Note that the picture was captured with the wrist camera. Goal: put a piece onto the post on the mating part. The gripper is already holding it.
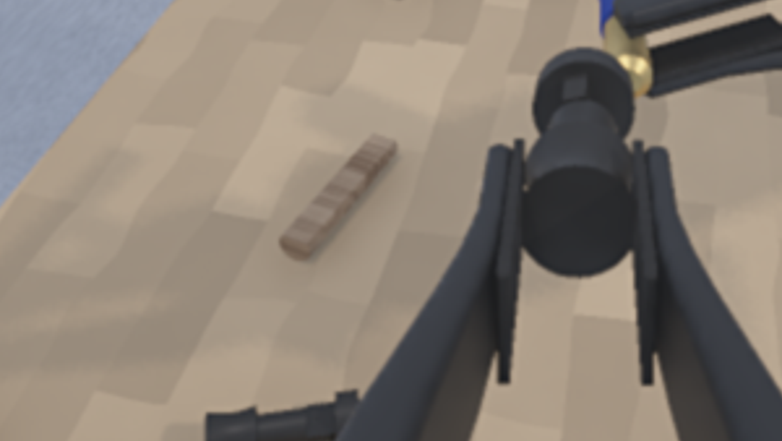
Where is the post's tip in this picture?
(628, 81)

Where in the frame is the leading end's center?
(584, 93)

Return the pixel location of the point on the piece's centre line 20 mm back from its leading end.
(582, 137)

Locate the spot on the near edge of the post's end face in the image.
(628, 69)

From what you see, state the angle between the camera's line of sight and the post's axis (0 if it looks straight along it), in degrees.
25°

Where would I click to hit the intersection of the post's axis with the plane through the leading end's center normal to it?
(631, 108)

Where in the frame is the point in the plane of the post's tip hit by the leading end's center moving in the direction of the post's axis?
(584, 68)

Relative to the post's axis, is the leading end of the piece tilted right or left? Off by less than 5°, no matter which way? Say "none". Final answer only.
none

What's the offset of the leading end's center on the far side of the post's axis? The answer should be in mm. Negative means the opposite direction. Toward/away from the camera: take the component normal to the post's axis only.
-3.3

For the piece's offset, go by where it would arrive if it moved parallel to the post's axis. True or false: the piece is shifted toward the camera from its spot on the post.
True

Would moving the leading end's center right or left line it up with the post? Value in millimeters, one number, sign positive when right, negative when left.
8.4

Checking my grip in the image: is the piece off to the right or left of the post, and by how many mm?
Left, 8.4 mm

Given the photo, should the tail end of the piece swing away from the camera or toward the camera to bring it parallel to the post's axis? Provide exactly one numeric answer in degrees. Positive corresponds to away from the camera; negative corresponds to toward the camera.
4

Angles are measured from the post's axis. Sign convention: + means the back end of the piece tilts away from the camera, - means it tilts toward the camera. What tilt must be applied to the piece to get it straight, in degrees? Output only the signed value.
+4

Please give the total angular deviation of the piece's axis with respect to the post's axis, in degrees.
4°
